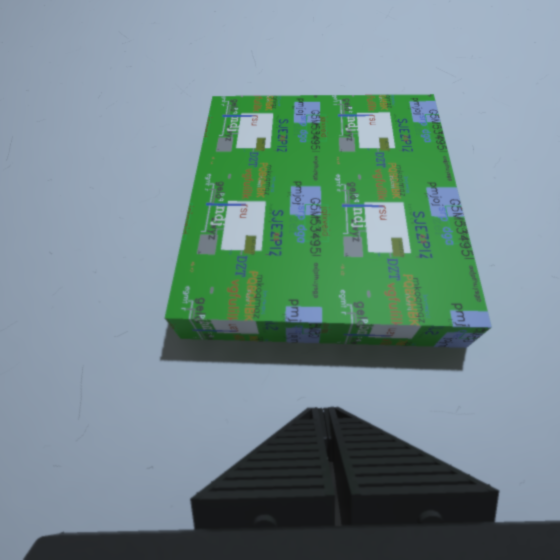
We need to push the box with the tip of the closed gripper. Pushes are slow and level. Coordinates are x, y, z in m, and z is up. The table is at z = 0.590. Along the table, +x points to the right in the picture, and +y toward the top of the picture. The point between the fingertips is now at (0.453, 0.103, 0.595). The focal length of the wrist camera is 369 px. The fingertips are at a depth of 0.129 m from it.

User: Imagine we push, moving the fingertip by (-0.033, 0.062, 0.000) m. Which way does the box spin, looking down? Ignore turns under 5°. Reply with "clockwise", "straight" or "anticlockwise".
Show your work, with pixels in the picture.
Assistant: The push goes from (322, 418) to (239, 267).
In the picture, it goes mostly up.
The center of mass is at (320, 203). Projected to the push's height, it's at (320, 211).
The push's line passes left of the center of mass.
Pushing up, left of the center of mass, turns it clockwise.
Answer: clockwise

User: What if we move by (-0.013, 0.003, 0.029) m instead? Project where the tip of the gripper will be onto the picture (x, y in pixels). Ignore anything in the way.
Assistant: (283, 391)

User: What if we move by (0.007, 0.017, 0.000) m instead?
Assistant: (340, 370)

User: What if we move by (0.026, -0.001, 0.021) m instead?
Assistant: (415, 410)

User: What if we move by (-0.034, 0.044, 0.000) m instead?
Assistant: (232, 306)
